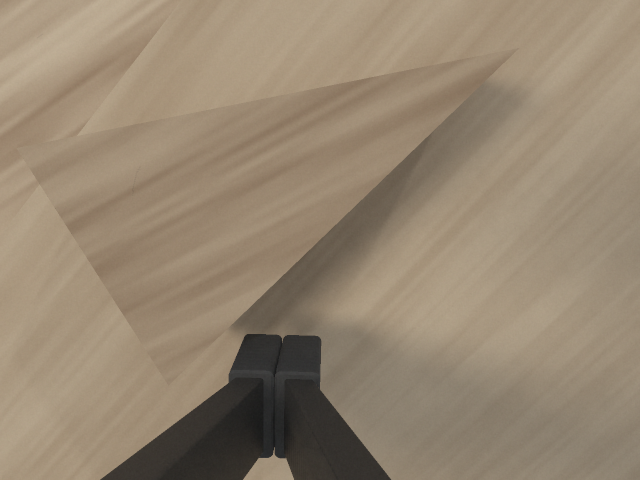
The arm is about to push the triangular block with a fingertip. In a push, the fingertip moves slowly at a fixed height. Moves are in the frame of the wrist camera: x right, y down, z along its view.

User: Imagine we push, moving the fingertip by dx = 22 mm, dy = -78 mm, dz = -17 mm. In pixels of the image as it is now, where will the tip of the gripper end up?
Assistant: (374, 42)

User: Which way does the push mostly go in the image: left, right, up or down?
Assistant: up

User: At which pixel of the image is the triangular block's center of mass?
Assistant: (243, 192)

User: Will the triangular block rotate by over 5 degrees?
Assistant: Yes.

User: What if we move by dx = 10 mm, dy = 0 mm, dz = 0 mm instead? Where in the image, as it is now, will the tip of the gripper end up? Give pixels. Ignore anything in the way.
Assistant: (320, 372)
